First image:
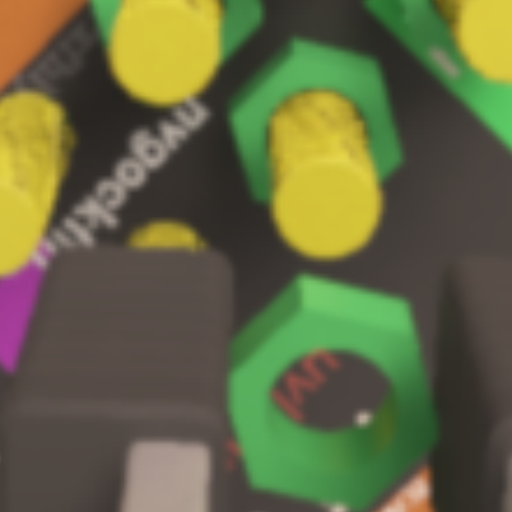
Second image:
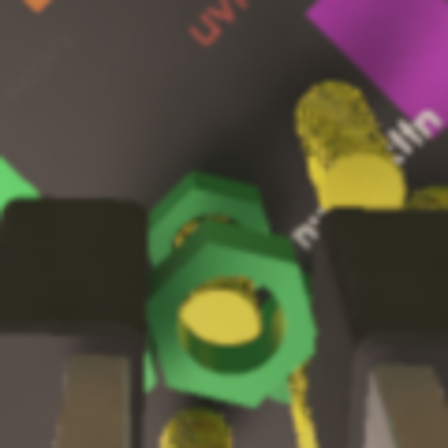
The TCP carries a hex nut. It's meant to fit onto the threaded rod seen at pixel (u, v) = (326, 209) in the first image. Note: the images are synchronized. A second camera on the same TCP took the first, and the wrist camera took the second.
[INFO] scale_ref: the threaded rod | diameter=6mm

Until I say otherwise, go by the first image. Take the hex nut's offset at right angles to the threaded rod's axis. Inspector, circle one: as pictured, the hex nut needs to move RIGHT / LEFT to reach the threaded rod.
Right
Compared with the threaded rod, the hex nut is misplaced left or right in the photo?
Left
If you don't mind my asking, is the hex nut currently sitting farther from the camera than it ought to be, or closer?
farther
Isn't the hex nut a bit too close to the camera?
No
